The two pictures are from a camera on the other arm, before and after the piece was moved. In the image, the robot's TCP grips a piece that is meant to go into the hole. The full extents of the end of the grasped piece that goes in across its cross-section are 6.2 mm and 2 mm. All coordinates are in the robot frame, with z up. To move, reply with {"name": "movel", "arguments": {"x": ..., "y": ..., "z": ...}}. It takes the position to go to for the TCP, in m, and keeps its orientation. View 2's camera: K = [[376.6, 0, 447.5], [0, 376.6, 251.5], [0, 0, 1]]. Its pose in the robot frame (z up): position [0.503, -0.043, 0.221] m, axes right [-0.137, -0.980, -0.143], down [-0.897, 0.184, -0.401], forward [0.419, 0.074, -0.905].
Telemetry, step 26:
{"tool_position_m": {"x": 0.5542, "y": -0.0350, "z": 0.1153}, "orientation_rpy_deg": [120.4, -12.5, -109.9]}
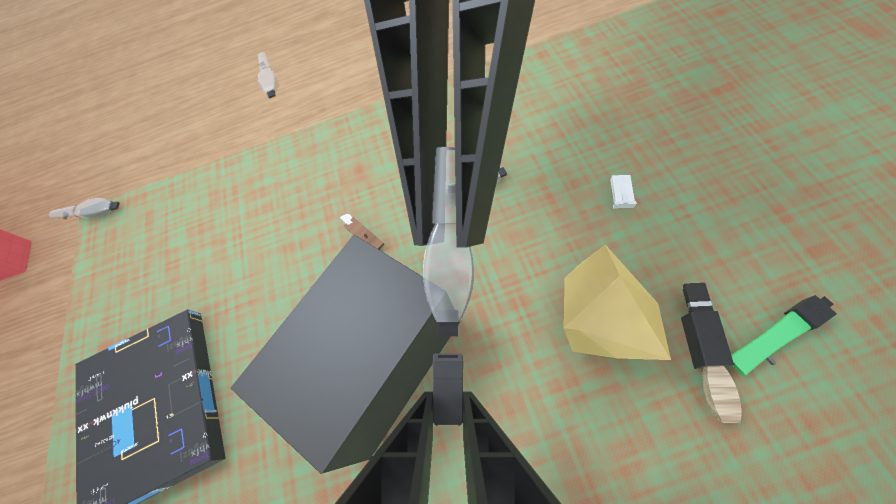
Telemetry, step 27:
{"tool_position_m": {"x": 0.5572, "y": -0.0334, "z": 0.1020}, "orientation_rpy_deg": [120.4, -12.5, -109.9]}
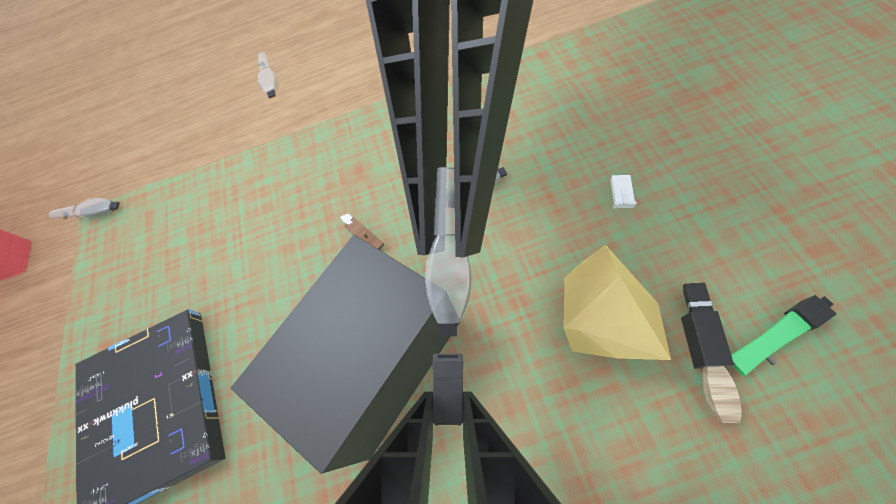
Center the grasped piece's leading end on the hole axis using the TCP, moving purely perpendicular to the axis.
{"name": "movel", "arguments": {"x": 0.5551, "y": -0.0336, "z": 0.1056}}

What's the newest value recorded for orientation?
[120.4, -12.5, -109.9]

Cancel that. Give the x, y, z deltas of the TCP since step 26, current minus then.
{"x": 0.0030, "y": 0.0016, "z": -0.0133}
